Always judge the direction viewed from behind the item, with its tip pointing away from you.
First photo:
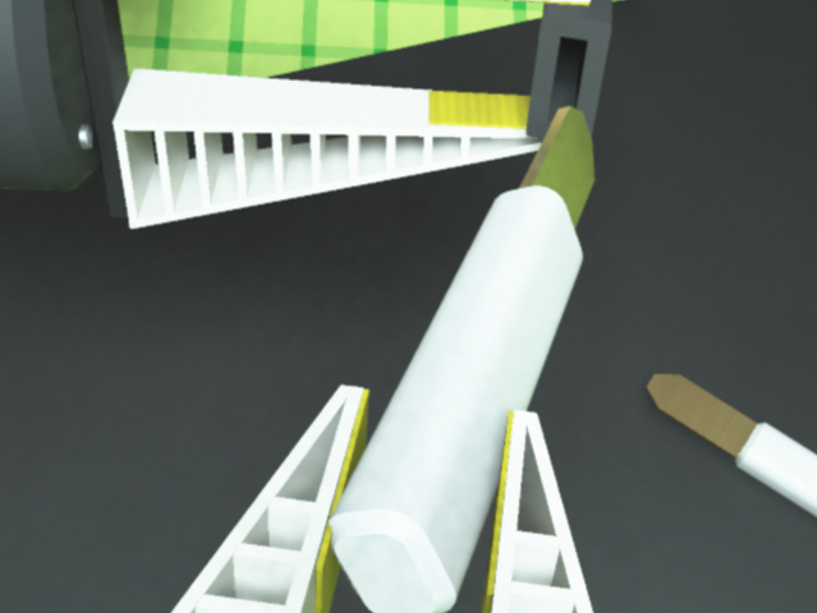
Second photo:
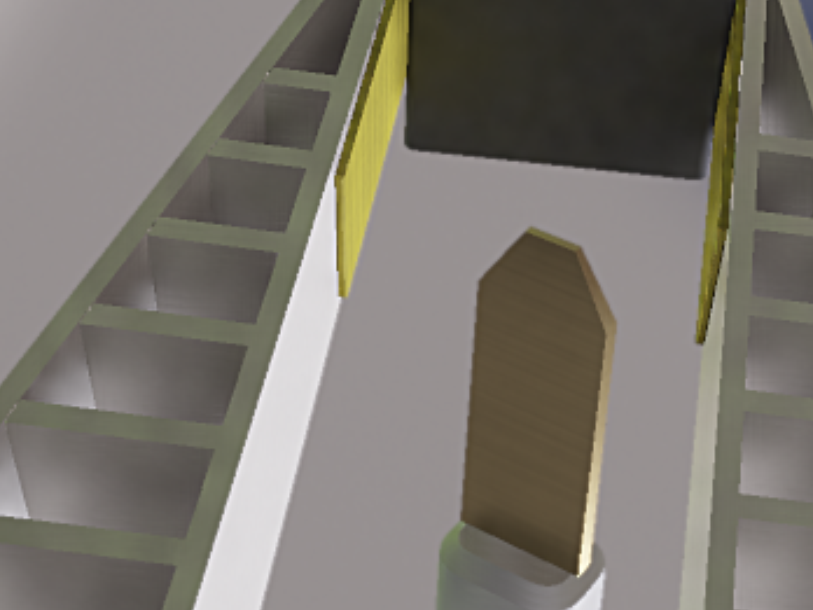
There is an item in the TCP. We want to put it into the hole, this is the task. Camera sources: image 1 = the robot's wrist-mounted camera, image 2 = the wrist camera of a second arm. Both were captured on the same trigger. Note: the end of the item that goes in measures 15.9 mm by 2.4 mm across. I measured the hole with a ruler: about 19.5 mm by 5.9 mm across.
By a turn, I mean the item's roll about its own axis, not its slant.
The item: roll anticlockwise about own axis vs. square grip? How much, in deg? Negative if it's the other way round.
+27
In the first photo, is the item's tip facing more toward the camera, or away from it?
Away
